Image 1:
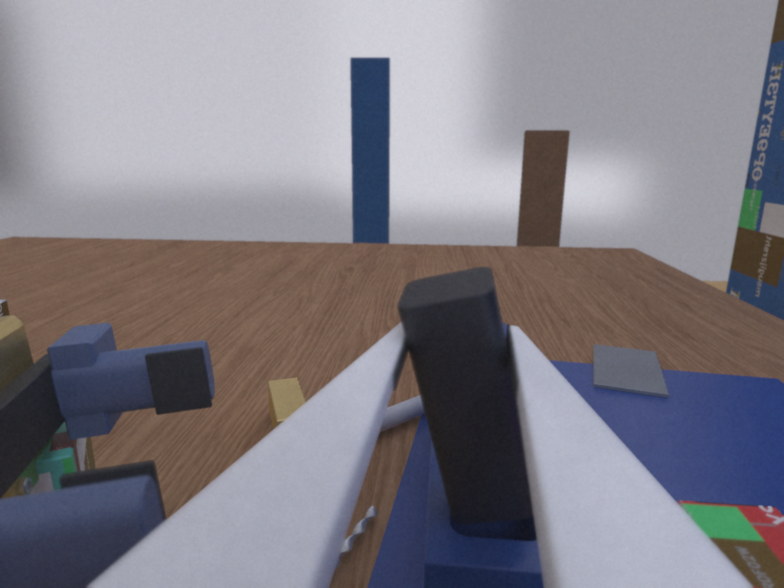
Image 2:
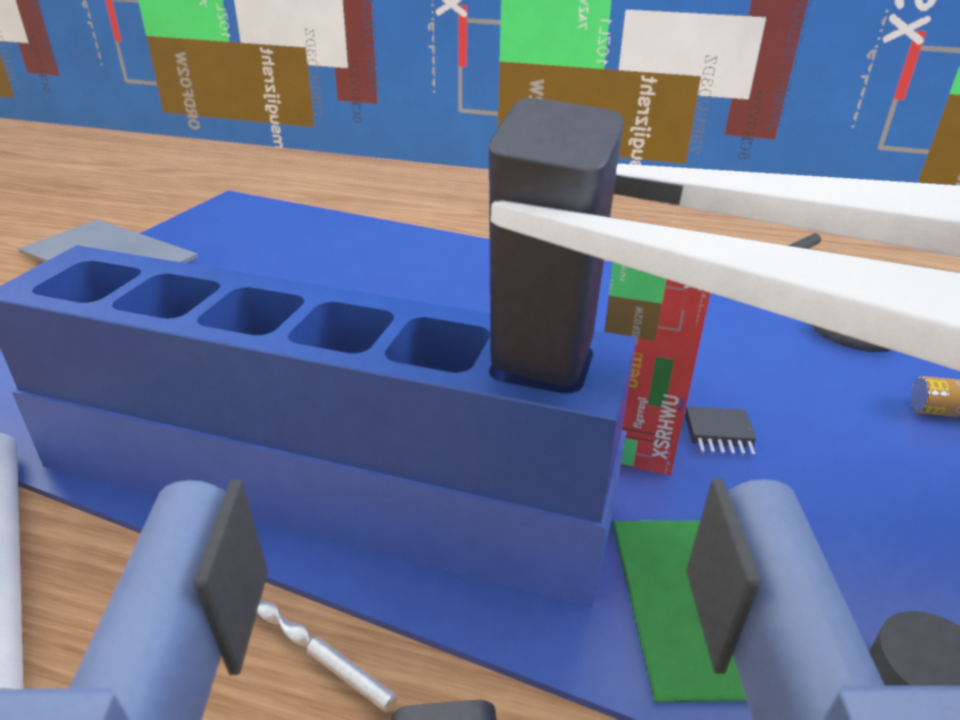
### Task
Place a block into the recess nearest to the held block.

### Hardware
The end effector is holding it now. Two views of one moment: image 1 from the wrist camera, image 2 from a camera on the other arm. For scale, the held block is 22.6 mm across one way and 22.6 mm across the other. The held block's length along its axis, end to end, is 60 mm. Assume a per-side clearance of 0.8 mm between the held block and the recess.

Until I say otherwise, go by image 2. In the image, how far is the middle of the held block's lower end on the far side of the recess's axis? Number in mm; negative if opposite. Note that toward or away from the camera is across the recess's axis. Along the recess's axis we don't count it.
-0.5
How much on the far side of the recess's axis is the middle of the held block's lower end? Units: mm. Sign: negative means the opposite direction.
-0.5
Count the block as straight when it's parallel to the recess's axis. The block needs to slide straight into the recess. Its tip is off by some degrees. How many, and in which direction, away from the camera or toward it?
14 degrees, away from the camera.
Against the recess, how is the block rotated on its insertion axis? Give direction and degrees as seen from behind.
Clockwise 3°
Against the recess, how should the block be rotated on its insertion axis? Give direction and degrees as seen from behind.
Anticlockwise 3°
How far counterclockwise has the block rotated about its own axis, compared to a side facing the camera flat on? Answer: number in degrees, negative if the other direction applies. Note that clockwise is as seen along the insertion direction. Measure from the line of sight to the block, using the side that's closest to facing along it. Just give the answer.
-14
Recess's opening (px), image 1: (494, 507)
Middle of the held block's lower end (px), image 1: (493, 492)
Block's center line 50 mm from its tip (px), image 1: (454, 325)
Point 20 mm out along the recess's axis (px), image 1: (498, 443)
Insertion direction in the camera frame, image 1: [-0.01, 0.96, 0.26]
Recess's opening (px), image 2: (542, 361)
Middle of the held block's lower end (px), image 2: (542, 347)
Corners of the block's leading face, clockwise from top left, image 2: (514, 308), (596, 327), (574, 390), (485, 367)
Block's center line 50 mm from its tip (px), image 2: (554, 177)
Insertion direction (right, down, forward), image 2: [-0.02, 0.84, 0.55]
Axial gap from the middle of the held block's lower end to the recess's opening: 4.7 mm
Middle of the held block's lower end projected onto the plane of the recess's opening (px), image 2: (541, 362)
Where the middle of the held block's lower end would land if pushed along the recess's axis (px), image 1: (492, 507)
